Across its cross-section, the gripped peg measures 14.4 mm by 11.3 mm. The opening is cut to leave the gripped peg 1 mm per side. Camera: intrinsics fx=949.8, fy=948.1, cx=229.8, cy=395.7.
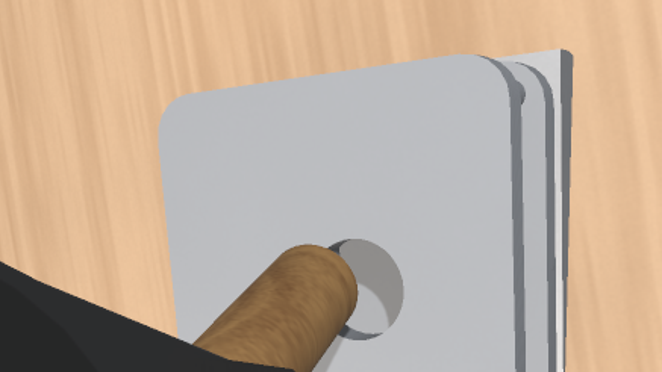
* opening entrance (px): (355, 290)
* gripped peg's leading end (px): (312, 289)
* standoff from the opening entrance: 10 mm
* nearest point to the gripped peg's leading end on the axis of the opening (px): (329, 299)
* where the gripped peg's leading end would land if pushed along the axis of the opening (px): (339, 280)
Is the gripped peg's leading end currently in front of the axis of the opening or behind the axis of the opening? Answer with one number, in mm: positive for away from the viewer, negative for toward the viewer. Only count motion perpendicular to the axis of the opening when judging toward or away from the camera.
2
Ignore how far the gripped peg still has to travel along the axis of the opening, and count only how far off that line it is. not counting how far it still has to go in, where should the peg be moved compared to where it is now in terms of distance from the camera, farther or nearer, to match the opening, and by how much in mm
nearer, 2 mm
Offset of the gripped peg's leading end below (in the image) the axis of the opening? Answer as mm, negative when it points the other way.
-2
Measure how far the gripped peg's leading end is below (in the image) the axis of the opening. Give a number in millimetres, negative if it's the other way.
-2
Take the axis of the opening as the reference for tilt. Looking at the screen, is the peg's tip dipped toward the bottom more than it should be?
No
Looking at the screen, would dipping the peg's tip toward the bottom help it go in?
Yes
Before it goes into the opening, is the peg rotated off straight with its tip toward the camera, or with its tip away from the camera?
It's rotated with its tip away from the camera.
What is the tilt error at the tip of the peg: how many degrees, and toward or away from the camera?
3° away from the camera
